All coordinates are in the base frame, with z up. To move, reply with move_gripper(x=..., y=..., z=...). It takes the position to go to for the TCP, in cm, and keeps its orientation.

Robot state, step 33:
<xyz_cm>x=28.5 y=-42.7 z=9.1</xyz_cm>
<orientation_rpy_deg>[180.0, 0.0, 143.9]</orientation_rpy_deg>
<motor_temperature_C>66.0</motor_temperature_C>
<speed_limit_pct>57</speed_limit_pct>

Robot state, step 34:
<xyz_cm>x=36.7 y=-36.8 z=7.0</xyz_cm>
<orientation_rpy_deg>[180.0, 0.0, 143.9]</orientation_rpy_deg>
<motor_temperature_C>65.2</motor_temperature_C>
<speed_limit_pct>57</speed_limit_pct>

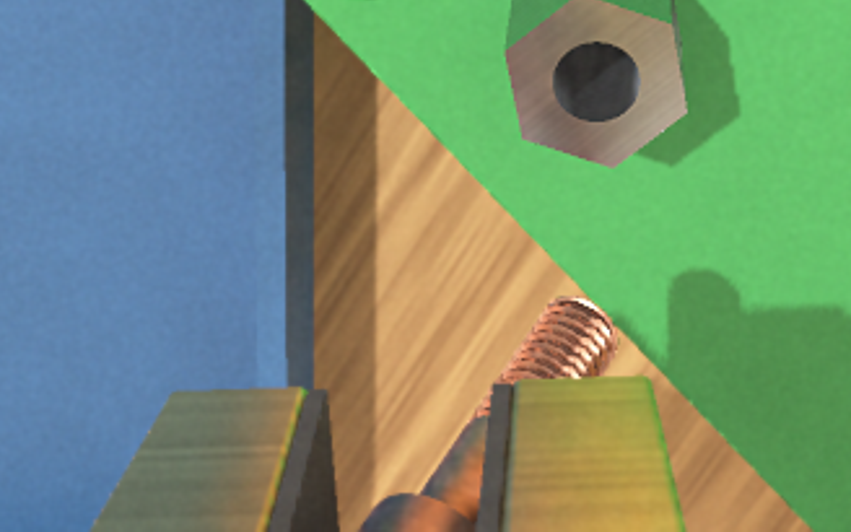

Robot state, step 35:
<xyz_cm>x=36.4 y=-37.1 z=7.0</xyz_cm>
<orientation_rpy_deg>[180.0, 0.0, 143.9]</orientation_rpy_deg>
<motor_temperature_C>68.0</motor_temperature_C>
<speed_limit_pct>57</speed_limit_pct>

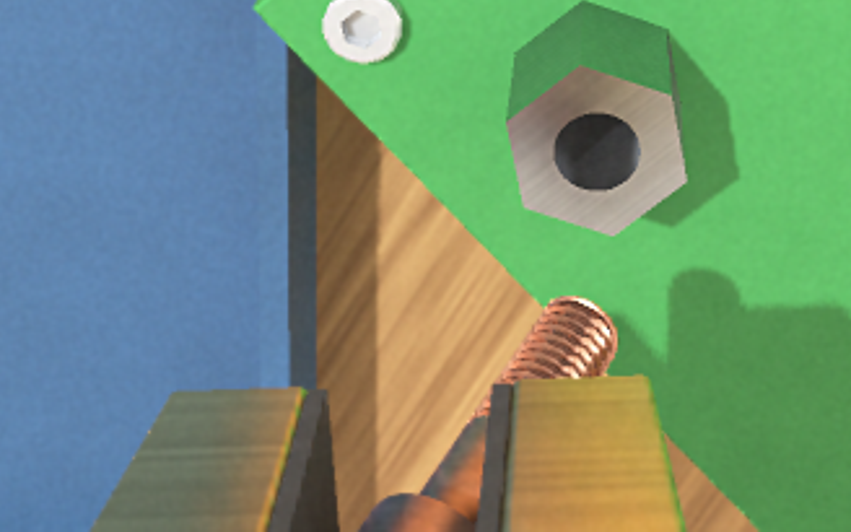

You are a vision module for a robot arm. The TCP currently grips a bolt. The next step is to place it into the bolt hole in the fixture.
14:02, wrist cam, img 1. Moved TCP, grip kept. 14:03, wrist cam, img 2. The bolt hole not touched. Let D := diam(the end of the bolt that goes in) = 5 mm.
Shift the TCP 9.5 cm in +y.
move_gripper(x=36.4, y=-27.6, z=7.0)

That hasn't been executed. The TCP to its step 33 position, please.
move_gripper(x=28.5, y=-42.7, z=9.1)
